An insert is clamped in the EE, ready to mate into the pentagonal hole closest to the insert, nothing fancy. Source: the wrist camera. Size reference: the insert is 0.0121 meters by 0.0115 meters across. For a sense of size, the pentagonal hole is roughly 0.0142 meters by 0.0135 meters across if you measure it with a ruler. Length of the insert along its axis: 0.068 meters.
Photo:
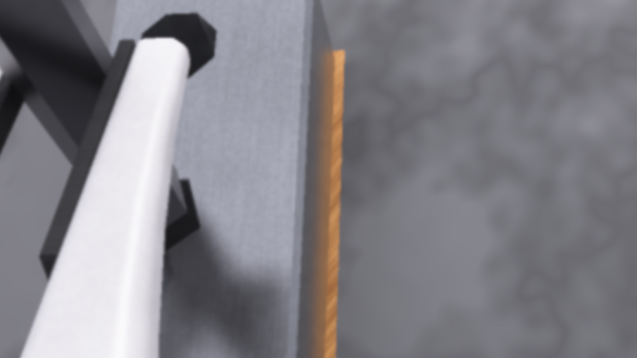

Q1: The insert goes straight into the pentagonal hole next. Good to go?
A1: Yes. It's lined up and straight, so push it straight in.
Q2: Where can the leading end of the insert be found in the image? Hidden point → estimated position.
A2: (150, 203)
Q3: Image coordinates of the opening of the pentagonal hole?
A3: (156, 215)
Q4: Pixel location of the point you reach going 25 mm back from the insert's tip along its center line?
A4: (105, 133)
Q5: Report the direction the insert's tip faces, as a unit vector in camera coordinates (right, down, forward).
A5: [0.02, 0.54, 0.84]
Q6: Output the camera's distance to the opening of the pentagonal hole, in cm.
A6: 19.2 cm
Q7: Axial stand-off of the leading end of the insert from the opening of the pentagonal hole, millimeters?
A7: 4 mm
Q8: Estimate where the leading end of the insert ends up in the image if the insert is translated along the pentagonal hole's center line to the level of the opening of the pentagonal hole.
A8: (157, 213)
